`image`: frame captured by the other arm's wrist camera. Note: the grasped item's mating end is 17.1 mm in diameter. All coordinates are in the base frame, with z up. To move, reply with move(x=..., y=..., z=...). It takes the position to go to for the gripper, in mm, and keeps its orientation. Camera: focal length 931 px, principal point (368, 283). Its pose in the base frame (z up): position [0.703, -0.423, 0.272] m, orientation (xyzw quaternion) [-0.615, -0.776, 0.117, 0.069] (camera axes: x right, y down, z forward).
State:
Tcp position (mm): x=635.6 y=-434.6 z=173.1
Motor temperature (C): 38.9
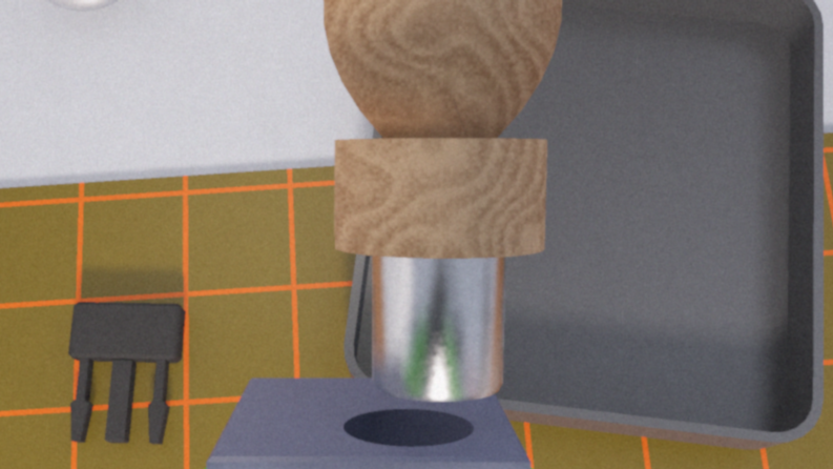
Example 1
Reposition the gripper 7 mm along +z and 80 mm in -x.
move(x=555.6, y=-434.6, z=180.1)
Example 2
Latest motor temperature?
38.9 C
